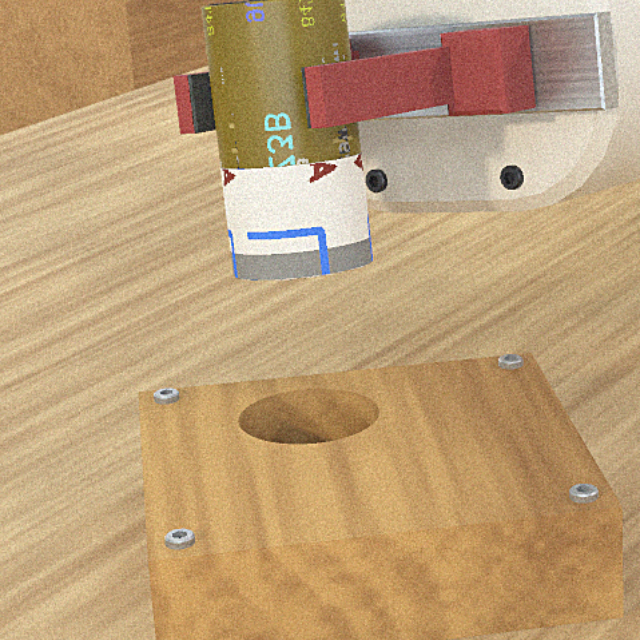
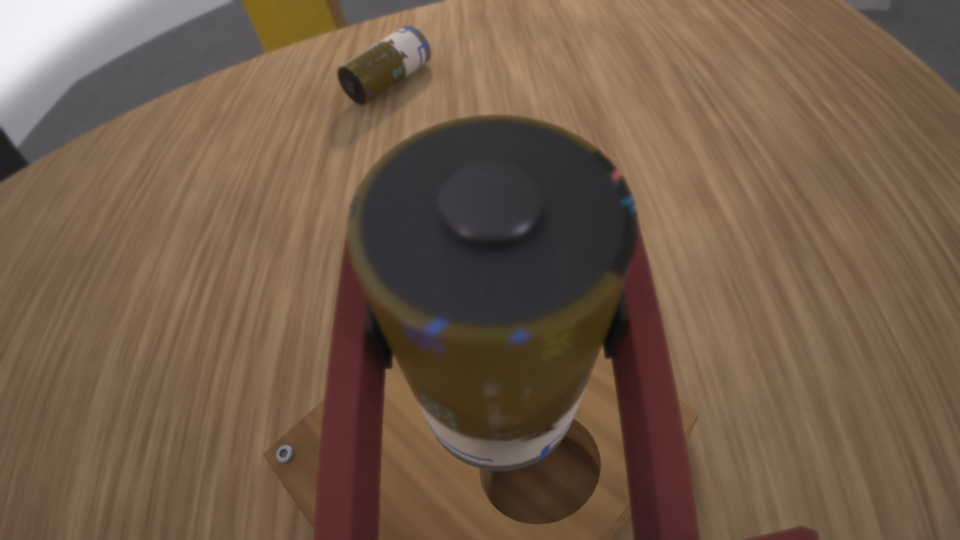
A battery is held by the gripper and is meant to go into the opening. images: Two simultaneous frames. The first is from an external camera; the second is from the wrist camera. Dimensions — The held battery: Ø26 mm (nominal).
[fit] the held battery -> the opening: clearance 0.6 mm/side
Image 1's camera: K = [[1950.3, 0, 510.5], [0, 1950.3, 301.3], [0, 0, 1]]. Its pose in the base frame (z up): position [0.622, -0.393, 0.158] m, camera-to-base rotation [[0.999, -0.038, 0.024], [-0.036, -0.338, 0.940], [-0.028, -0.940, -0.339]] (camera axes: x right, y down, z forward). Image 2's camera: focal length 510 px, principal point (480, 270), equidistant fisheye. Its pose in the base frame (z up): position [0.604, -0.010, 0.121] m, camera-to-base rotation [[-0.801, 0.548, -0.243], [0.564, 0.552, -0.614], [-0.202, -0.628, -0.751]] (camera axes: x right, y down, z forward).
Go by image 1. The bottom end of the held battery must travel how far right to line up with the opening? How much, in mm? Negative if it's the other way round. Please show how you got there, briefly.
Tip at (303, 269), opening at (309, 415)
Gap along the axis ≈ 31.3 mm
Pushed straight in, it lands at (314, 424)
Its miss has a component of 4.6 px right
Scale that way ≈ 5.23 px/mm
Offset = 4.6 / 5.23 = 0.9 mm
Answer: -0.9

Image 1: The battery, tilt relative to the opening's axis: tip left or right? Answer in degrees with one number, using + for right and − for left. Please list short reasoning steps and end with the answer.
Tip at (303, 269)
30 mm back along its center line: (285, 108)
If it were straight, that would be at (293, 112)
The difference has a component of 7.5 px left
At about 5.52 px/mm, that's 7.5 / 5.52 = 1.4 mm
Its rear end leans asin(1.4 / 30) = 3° that way, so its tip points right
Answer: 3

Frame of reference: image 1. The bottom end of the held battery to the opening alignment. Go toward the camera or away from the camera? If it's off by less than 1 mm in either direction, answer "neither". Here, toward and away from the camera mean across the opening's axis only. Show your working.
Image 1: tip at (303, 269), opening at (309, 415)
Image 2: tip at (500, 398), opening at (539, 465)
Let g be the gap along the axis, d the offset away from image 1's camera, and s the offset to the right in image 1
s ≈ 0.9 mm
In image 1 it looks 27.2 mm out along the axis: 0.92 g + 0.39 d = 27.2
In image 2 it looks 13.3 mm out along the axis: 0.31 g - 0.86 d - 0.41 s = 13.3
Solving: g = 31.5 mm, d = -4.5 mm
Answer: away

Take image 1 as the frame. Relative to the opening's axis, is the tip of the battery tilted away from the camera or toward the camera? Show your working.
If it were straight, the battery would be seen about 71° from end-on
It's seen about 82° from end-on
Its rear end leans 82 - 71 = 11° away from the camera, so its tip points toward the camera
Answer: toward
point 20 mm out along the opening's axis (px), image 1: (302, 318)
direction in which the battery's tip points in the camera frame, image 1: [0.09, 0.98, 0.17]
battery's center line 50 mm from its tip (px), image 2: (491, 205)
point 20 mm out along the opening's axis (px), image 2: (528, 434)
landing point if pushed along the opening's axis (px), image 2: (523, 455)

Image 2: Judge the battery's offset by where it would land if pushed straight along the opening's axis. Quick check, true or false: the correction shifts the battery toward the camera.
True

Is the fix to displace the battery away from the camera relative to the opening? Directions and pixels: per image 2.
No
